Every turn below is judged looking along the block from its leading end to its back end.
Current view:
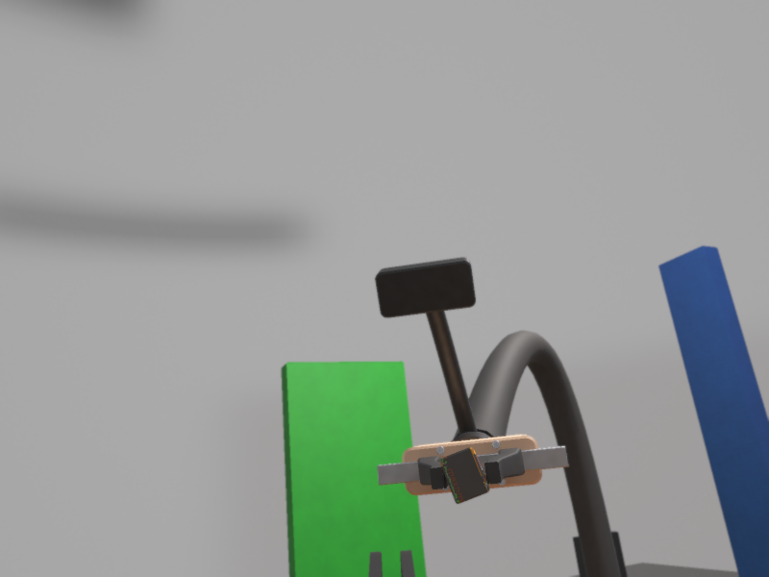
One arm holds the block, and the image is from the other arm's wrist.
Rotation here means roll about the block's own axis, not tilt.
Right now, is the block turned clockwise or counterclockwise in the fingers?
counterclockwise
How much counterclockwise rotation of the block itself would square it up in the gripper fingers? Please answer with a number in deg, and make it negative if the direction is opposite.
-15
